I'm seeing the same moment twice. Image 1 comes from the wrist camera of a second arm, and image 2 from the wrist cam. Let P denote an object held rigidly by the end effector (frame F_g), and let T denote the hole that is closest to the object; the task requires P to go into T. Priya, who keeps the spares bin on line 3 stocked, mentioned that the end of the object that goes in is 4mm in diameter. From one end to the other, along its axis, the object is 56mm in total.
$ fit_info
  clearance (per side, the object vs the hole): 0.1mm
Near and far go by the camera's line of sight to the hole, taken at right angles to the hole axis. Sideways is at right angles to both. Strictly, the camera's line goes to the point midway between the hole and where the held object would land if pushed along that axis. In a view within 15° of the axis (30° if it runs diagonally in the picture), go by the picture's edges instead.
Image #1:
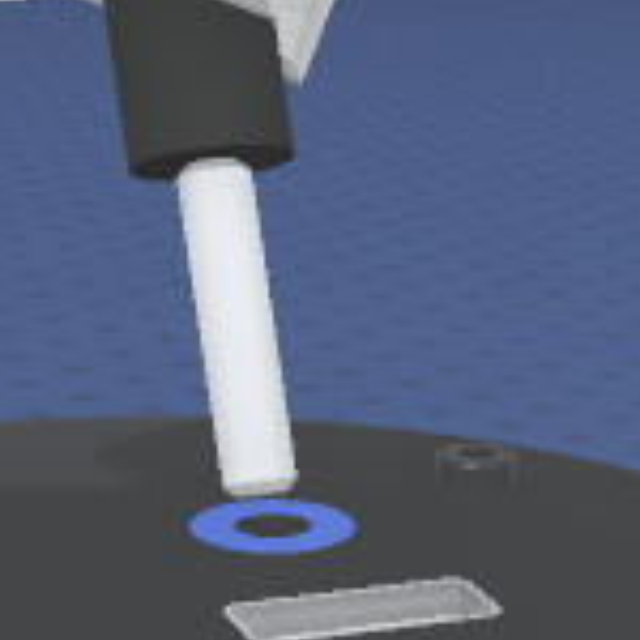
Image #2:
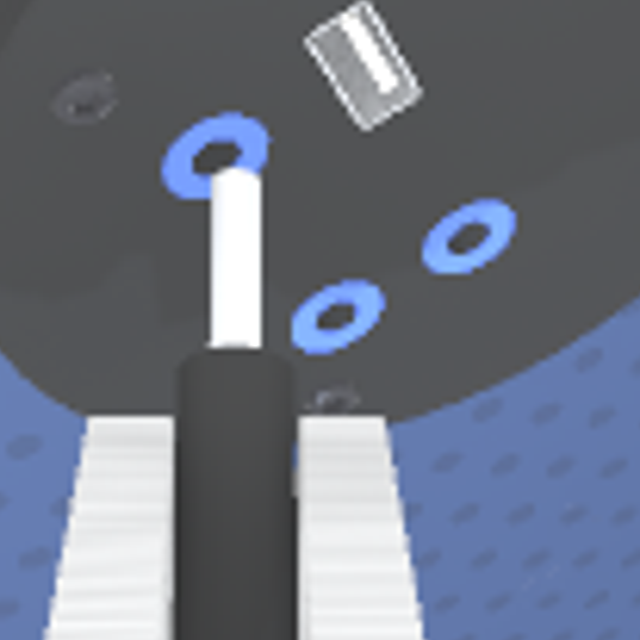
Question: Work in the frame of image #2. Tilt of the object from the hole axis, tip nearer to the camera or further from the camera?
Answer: Nearer
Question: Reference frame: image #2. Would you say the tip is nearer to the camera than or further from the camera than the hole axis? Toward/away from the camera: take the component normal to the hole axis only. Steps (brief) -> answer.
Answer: Image #2: tip at [235, 176], hole at [216, 157]
Image #1: tip at [261, 494], hole at [272, 526]
Let g be the gap along the axis, d the offset away from image #2's camera, and s the offset to the right in image #2
s ≈ 0.7 mm
In image #2 it looks 2.1 mm out along the axis: 0.75 g + 0.66 d = 2.1
In image #1 it looks -0.6 mm across the axis (right is positive): -0.98 d + 0.2 s = -0.6
Solving: g = 2.1 mm, d = 0.8 mm
Final answer: Further
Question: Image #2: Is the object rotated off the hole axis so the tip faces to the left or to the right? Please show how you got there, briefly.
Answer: Tip at [235, 176]
30 mm back along its center line: [235, 519]
If it were straight, that would be at [379, 463]
The difference has a component of 155.8 px to the left
At about 13.9 px/mm, that's 155.8 / 13.9 = 11.2 mm
Its rear end leans asin(11.2 / 30) = 22° that way, so its tip points to the right
Final answer: Right
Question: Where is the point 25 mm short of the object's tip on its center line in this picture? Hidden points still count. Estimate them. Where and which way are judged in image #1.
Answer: [192, 33]
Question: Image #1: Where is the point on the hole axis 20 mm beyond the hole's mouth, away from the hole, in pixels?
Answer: [267, 160]
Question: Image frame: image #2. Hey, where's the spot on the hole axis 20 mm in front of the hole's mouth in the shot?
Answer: [306, 338]
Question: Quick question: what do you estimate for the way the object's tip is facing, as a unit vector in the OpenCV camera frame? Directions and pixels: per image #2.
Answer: [0.04, -0.87, 0.49]
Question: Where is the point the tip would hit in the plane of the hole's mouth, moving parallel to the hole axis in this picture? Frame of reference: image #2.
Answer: [226, 159]
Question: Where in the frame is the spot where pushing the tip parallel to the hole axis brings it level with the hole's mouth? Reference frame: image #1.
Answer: [262, 530]
